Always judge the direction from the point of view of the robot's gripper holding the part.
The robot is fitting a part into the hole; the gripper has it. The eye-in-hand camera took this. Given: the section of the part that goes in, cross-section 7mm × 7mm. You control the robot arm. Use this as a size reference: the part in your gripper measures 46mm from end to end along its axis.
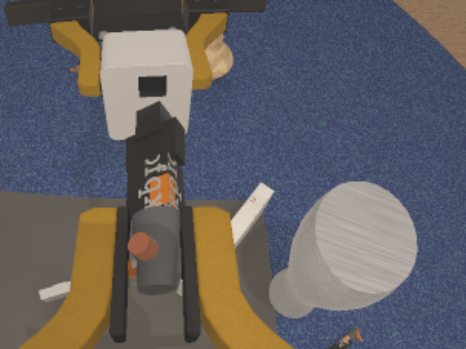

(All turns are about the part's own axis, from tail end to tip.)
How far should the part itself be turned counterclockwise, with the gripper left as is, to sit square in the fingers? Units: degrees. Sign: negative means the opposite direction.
-31
